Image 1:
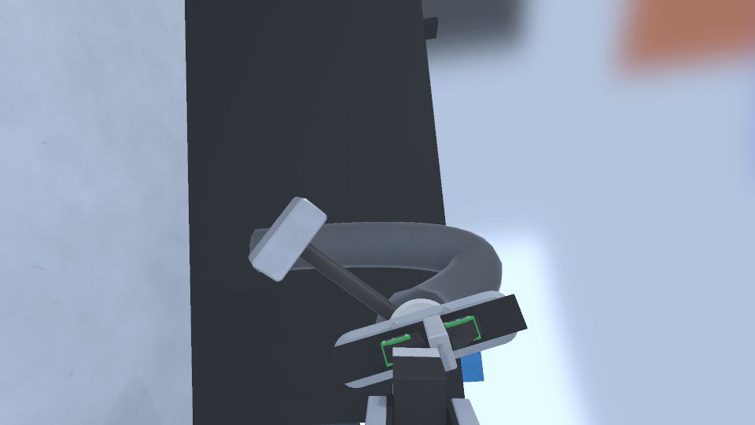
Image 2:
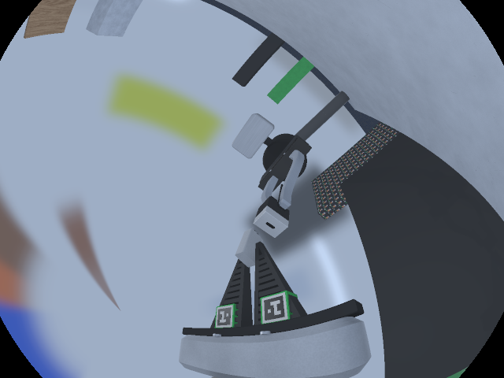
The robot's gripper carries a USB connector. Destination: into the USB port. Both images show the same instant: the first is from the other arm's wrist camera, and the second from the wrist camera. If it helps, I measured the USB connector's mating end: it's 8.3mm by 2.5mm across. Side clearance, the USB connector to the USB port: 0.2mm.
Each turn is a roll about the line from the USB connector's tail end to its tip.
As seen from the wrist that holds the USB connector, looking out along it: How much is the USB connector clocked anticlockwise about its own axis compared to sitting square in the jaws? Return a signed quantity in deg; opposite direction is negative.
-1
